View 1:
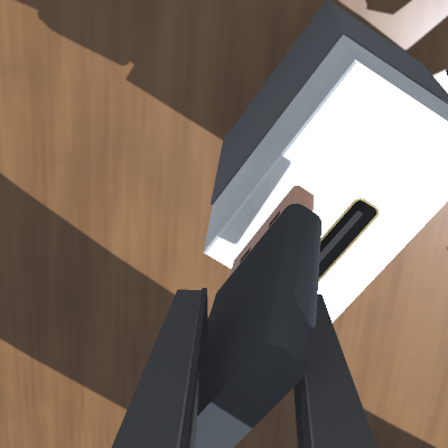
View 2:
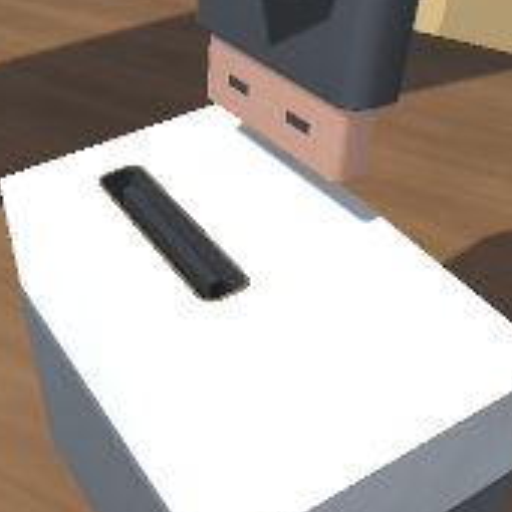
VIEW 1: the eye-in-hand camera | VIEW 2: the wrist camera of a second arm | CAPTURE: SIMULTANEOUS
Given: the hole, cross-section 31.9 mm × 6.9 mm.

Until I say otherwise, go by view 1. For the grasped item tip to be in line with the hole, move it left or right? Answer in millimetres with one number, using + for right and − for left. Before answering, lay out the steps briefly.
Tip at (272, 230), hole at (333, 244)
Gap along the axis ≈ 8.4 mm
Pushed straight in, it lands at (272, 211)
Its miss has a component of 57.8 px left
Scale that way ≈ 3.62 px/mm
Offset = 57.8 / 3.62 = 16.0 mm
Answer: +16.0
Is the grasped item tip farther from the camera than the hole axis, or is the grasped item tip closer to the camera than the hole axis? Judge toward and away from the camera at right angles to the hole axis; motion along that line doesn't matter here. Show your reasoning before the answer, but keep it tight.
View 1: tip at (272, 230), hole at (333, 244)
View 2: tip at (280, 132), hole at (168, 227)
Let g be the gap along the axis, d the offset away from view 1's camera, and s the offset to the right in view 1
s ≈ -16.0 mm
In view 1 it looks -5.1 mm out along the axis: 0.62 g + 0.78 d + 0.06 s = -5.1
In view 2 it looks 17.0 mm across the axis (right is positive): -0.93 d - 0.37 s = 17.0
Solving: g = 8.3 mm, d = -11.9 mm
Answer: closer
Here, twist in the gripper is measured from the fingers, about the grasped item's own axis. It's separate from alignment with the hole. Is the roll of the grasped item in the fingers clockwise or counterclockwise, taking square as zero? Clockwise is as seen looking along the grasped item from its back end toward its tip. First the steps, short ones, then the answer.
Across its tip, its midline runs from (262, 224) to (282, 237)
Square in the fingers, that would run from (260, 229) to (284, 232)
So it's rolled about 32° clockwise
Answer: clockwise
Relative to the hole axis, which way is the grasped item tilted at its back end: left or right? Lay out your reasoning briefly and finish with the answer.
Tip at (272, 230)
30 mm back along its center line: (253, 322)
If it were straight, that would be at (272, 324)
The difference has a component of 18.4 px left
At about 4.86 px/mm, that's 18.4 / 4.86 = 3.8 mm
Its back end leans asin(3.8 / 30) = 7° that way, so its tip points right
Answer: left
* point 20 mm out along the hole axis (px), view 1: (343, 299)
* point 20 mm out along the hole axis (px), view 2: (163, 108)
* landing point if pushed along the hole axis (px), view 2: (276, 178)
